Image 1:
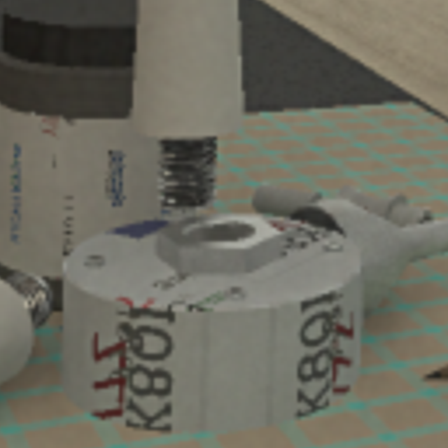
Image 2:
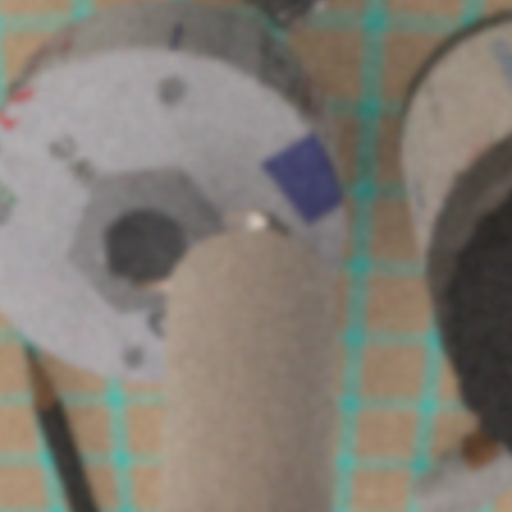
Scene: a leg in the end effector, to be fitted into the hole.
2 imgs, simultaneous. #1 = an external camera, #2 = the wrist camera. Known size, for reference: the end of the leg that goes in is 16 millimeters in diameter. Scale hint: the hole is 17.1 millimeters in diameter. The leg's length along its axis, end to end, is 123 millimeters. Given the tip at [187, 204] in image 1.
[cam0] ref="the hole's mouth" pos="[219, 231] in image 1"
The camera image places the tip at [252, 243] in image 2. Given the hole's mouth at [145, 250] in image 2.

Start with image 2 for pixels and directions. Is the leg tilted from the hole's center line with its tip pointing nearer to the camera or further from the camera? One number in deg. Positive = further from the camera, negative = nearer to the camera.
1
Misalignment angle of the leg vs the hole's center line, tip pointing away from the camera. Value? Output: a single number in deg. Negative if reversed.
1
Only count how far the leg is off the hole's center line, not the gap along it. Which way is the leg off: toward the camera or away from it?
Toward the camera, 5.2 mm.
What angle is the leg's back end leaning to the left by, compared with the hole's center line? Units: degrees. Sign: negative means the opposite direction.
-1
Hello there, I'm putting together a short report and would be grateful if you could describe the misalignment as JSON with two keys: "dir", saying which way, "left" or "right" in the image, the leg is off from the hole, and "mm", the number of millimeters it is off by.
{"dir": "right", "mm": 20.3}
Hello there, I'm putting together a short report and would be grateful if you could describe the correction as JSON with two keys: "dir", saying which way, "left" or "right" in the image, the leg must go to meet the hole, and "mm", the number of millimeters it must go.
{"dir": "left", "mm": 20.3}
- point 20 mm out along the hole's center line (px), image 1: [222, 157]
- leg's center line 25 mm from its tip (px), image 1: [188, 116]
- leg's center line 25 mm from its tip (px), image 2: [251, 311]
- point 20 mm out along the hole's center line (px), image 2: [134, 305]
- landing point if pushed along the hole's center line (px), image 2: [252, 239]
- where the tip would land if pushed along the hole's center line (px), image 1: [187, 210]
